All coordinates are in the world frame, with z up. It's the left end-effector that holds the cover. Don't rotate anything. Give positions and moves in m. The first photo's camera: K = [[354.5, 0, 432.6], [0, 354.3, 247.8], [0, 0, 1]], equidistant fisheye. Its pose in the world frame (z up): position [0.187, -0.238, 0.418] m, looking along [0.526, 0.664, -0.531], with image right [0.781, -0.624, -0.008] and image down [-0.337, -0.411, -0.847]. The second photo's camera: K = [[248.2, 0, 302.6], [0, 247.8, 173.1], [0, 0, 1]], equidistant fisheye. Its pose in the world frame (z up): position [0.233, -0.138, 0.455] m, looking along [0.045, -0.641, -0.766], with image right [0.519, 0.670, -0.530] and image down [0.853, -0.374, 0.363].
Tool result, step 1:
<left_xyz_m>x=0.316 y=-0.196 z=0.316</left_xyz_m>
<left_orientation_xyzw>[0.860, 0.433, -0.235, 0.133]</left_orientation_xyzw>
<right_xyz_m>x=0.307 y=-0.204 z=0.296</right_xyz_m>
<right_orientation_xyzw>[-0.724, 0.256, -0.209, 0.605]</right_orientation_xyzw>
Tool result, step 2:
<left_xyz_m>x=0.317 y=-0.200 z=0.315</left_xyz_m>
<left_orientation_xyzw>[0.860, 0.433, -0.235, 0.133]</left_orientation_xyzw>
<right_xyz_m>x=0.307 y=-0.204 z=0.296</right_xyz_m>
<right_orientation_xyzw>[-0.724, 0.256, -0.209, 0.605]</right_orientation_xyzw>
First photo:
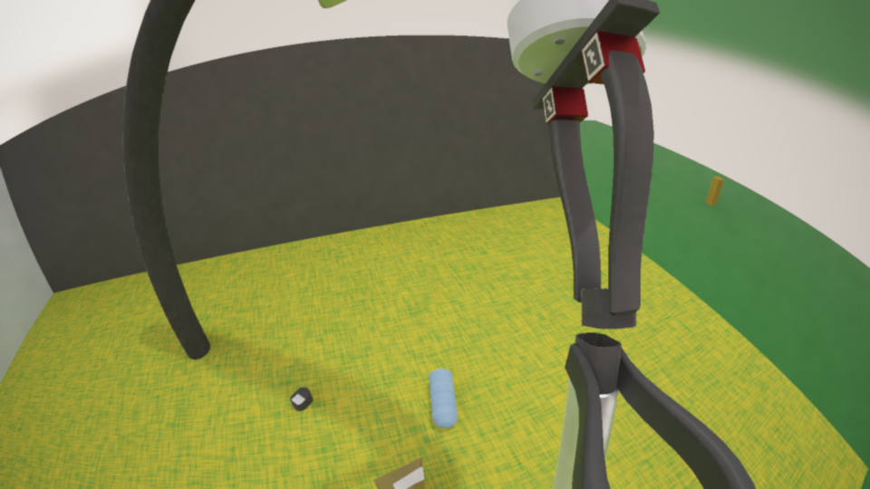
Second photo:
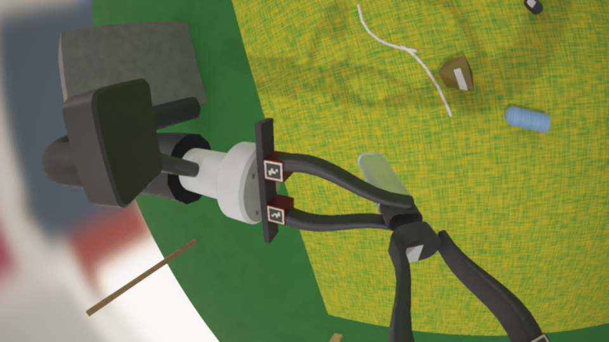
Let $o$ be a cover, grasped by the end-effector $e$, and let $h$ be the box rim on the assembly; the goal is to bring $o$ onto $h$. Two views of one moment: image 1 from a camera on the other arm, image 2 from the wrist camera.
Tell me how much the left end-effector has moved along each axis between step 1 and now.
x=0.001 y=-0.004 z=-0.001
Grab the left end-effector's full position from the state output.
x=0.317 y=-0.200 z=0.315
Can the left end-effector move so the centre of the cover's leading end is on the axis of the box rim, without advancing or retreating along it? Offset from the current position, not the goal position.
x=-0.007 y=0.002 z=0.002
